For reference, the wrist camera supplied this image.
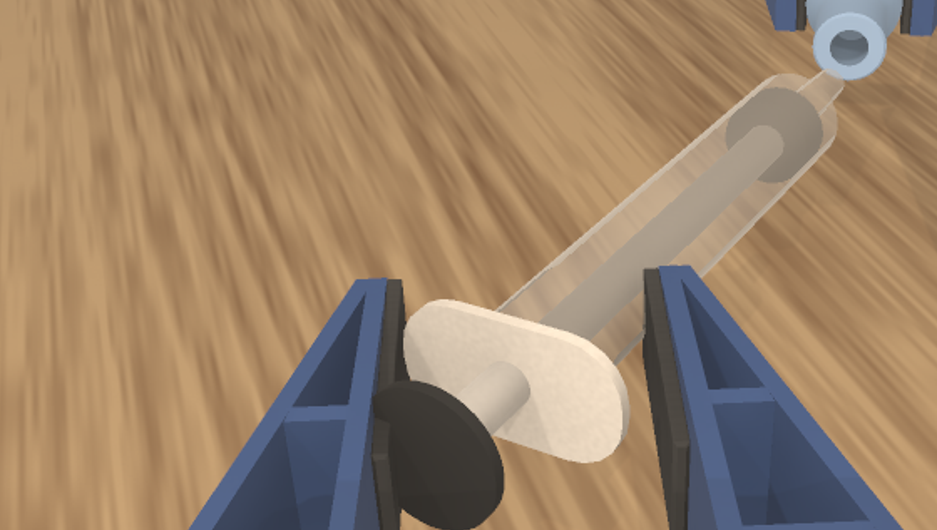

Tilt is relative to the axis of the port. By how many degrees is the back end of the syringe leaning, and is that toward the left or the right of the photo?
18°, toward the left.
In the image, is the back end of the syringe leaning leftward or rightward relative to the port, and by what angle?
Leftward, 18°
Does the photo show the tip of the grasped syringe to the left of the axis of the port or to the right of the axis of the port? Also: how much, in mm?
left, 2.2 mm
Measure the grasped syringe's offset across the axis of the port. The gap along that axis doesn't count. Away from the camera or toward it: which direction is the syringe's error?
Away from the camera.
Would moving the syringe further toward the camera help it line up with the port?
Yes
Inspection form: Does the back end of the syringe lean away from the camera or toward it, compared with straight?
The back end leans 2° away from the camera.
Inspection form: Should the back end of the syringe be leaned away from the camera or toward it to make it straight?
The back end should be leaned 2° toward the camera.
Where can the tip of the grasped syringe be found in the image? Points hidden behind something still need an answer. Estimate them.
(830, 82)
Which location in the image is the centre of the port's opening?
(849, 47)
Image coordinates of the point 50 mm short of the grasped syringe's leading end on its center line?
(685, 217)
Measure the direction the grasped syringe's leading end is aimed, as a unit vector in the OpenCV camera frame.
[0.53, -0.41, 0.74]
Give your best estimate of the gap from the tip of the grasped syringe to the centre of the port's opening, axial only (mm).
8.8 mm
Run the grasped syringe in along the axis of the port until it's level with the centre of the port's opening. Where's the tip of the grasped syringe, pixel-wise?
(833, 62)
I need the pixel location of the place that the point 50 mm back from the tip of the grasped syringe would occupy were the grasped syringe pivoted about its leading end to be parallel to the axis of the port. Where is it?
(811, 231)
